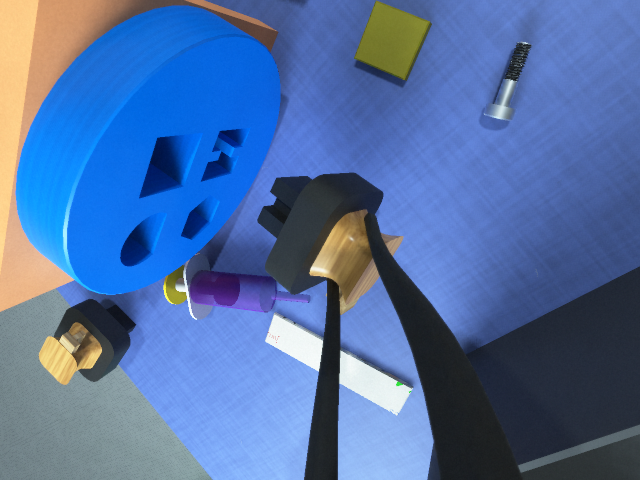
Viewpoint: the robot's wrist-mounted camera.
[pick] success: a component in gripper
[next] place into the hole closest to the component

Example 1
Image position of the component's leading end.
(281, 197)
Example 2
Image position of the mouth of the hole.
(226, 154)
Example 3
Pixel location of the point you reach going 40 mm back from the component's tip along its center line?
(356, 255)
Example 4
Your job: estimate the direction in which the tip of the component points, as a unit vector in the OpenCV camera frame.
[-0.74, -0.58, 0.34]
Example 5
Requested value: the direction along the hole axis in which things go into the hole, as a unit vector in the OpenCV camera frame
[-0.82, -0.55, 0.15]
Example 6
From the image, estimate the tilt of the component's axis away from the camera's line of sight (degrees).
62°
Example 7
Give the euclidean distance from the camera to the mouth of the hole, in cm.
18.0 cm
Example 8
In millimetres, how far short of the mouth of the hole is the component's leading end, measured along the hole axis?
30 mm
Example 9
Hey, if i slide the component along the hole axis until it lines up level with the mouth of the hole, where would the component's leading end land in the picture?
(224, 158)
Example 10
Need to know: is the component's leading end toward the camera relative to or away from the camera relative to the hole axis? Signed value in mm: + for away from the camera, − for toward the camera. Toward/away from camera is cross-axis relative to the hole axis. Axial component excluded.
1
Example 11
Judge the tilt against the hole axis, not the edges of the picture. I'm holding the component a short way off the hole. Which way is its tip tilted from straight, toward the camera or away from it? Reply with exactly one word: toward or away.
away
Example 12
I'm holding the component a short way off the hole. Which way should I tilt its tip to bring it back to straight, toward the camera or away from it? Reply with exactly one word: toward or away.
toward
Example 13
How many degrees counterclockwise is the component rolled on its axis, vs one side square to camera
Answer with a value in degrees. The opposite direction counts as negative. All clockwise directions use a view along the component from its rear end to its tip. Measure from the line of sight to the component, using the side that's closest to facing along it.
25
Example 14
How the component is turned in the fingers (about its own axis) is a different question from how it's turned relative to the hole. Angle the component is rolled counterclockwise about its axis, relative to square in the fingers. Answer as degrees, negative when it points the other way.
0
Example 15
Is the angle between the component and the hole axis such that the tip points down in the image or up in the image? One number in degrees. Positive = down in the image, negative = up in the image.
-4
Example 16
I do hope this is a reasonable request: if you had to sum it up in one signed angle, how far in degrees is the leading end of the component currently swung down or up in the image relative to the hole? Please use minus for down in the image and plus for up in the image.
+4°
